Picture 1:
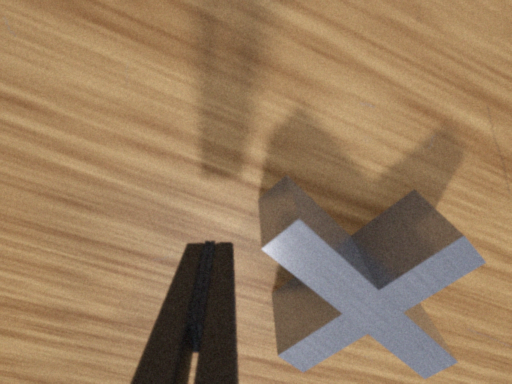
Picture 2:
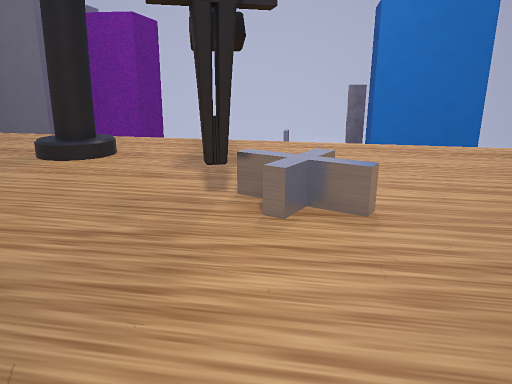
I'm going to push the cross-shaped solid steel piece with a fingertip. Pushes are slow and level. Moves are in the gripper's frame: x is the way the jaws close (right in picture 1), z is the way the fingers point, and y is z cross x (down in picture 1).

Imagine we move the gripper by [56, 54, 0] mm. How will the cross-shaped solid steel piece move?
It slides, and turns counterclockwise by about 40° (seen from above).

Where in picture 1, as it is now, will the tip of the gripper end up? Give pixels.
[347, 347]

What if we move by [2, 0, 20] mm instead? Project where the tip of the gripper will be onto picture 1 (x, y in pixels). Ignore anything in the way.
[221, 221]
